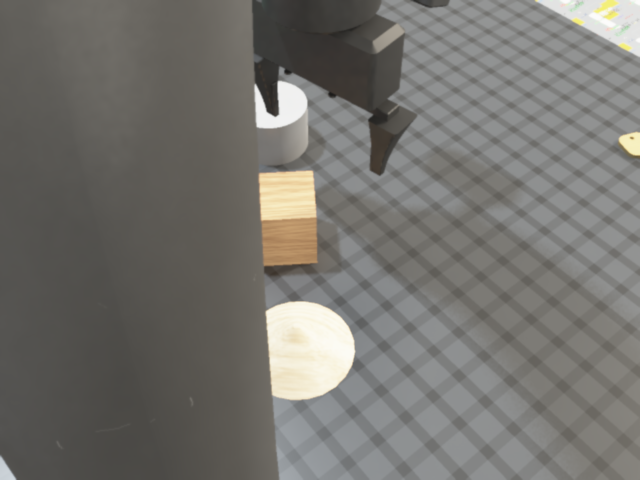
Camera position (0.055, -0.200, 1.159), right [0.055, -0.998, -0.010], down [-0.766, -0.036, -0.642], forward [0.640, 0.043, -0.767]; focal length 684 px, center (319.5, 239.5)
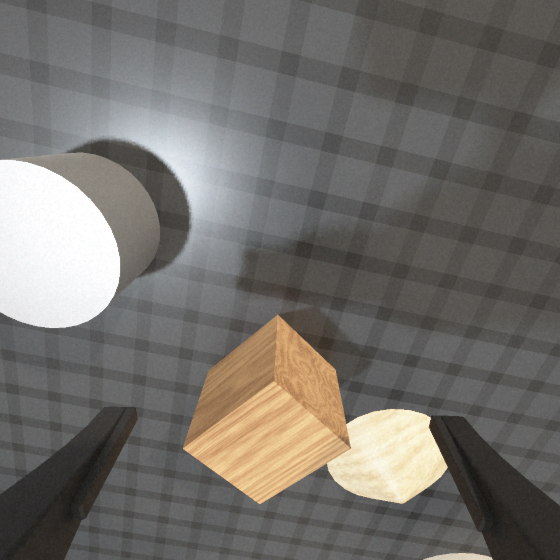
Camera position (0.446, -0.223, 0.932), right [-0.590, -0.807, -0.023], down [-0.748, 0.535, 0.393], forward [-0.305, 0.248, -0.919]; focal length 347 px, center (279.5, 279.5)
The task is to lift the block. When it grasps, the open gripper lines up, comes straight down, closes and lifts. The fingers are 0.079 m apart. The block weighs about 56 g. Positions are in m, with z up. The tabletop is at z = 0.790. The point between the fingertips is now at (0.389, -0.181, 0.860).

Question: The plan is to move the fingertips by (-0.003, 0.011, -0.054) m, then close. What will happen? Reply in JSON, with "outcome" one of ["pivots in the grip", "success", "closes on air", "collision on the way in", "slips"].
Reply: {"outcome": "slips"}

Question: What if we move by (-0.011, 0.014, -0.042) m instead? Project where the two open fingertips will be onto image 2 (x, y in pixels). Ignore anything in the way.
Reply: (174, 368) and (370, 373)
